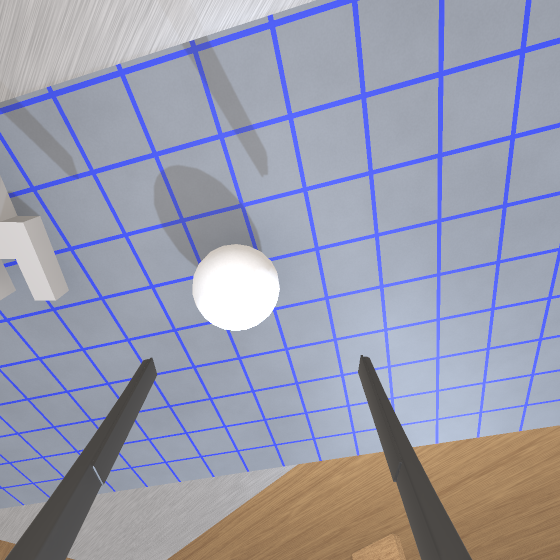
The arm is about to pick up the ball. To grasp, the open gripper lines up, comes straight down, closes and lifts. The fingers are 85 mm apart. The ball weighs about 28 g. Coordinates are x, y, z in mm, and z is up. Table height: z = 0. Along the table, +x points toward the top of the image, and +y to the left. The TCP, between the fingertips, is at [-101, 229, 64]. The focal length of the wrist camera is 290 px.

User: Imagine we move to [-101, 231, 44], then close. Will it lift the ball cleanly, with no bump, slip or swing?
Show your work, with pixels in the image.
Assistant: Open fingertips: [168, 336] and [345, 334]
Their height above the table: 44 mm
Way in: clear.
Between the pads: nothing. They close 2 mm short of it.
Answer: No

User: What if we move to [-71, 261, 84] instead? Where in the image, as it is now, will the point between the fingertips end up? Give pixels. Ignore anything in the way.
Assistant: [146, 339]

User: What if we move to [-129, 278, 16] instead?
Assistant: [183, 342]

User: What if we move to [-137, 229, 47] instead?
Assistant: [261, 392]

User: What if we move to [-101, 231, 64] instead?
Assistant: [253, 364]

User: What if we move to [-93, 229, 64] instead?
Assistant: [256, 350]

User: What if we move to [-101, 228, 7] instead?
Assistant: [265, 294]

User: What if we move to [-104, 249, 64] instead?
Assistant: [210, 370]
